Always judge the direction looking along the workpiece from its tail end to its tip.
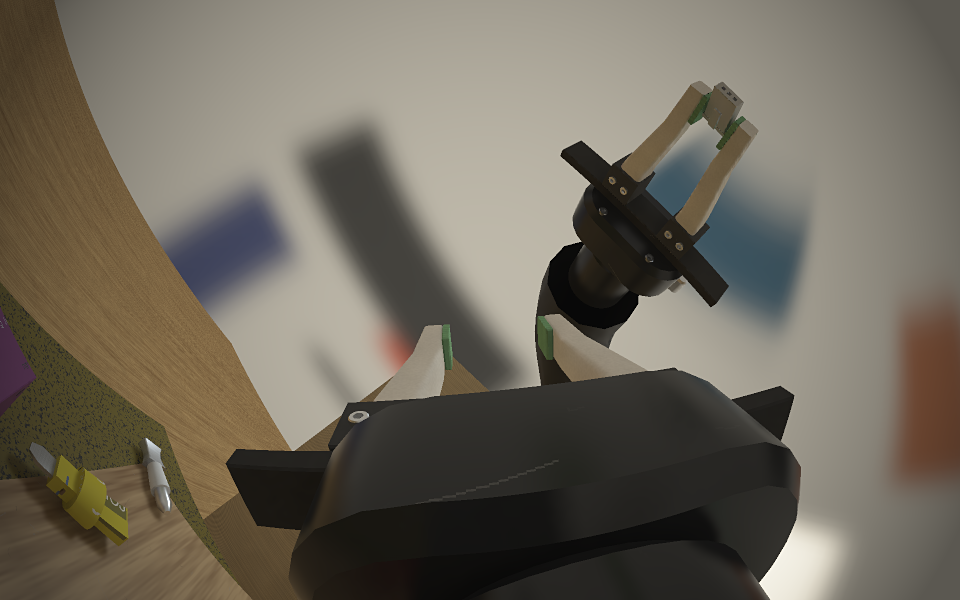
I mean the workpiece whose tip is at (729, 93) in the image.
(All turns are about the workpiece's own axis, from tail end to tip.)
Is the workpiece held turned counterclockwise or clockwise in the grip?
Counterclockwise
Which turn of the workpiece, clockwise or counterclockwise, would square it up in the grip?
Clockwise
